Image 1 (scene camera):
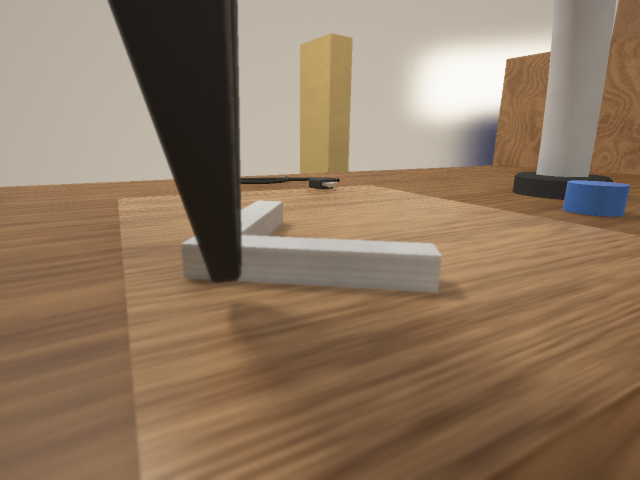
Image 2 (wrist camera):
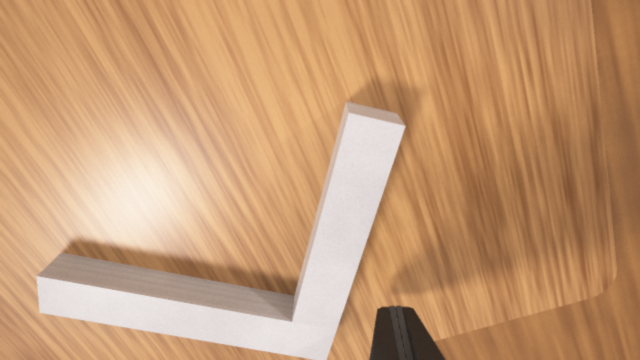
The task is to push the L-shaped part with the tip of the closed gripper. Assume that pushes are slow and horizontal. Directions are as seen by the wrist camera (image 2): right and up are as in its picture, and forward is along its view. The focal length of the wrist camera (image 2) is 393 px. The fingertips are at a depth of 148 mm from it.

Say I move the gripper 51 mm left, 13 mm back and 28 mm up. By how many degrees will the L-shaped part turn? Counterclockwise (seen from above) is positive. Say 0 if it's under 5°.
17

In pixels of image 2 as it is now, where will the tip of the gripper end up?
(252, 245)

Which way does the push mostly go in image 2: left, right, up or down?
left

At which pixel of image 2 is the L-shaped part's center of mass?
(253, 274)
